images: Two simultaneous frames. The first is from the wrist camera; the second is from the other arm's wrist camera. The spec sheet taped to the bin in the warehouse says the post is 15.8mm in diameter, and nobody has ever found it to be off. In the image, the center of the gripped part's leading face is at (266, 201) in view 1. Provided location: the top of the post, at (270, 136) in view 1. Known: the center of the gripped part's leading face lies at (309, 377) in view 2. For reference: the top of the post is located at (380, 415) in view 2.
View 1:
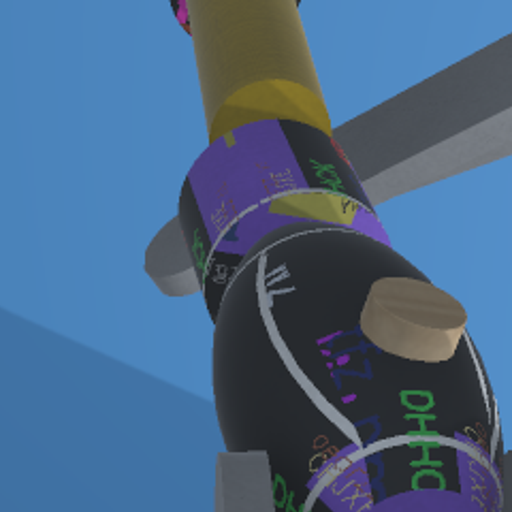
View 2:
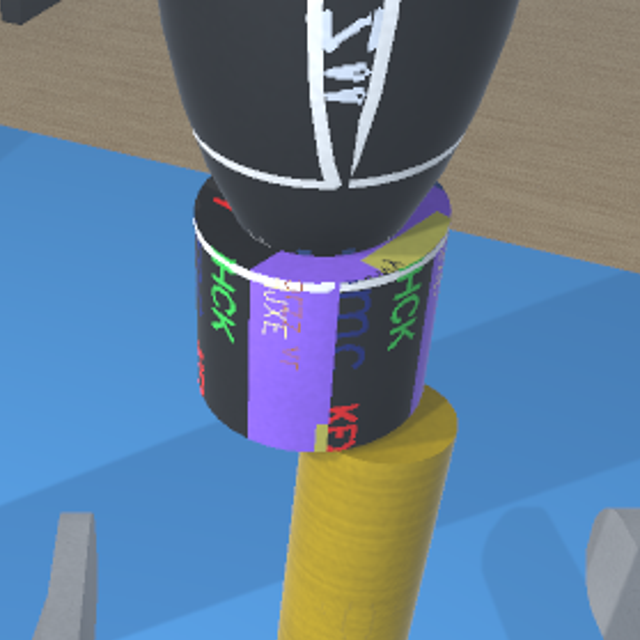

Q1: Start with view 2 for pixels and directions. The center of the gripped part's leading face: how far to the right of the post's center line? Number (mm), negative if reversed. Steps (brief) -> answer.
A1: Leading end at (309, 377), post at (380, 415)
Gap along the axis ≈ 1.3 mm
Pushed straight on, it lands at (308, 387)
Its miss has a component of 75.5 px to the left
Scale that way ≈ 9.57 px/mm
Offset = 75.5 / 9.57 = 7.9 mm
Answer: -7.9

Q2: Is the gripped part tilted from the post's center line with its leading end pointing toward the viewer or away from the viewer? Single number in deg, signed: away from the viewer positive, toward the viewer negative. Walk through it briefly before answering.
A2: If it were straight, the gripped part would be seen about 55° from end-on
It's seen about 50° from end-on
Its back end leans 55 - 50 = 5° toward the viewer, so its leading end points away from the viewer
Answer: +5

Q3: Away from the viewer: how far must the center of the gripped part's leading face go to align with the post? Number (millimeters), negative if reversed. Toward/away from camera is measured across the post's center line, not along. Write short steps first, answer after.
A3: View 2: leading end at (309, 377), post at (380, 415)
View 1: leading end at (266, 201), post at (270, 136)
Let g be the gap along the axis, d the offset away from view 2's camera, and s the offset to the right in view 2
s ≈ -7.9 mm
In view 2 it looks 2.9 mm out along the axis: 0.81 g + 0.59 d + 0.02 s = 2.9
In view 1 it looks -2.4 mm across the axis (right is positive): -0.99 d - 0.13 s = -2.4
Solving: g = 1.3 mm, d = 3.5 mm
Answer: -3.5
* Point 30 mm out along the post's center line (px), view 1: (296, 251)
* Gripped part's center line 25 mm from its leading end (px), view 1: (307, 298)
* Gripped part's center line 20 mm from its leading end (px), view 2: (320, 211)
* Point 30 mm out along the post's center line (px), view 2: (430, 135)
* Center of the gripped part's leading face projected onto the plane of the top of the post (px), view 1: (265, 196)
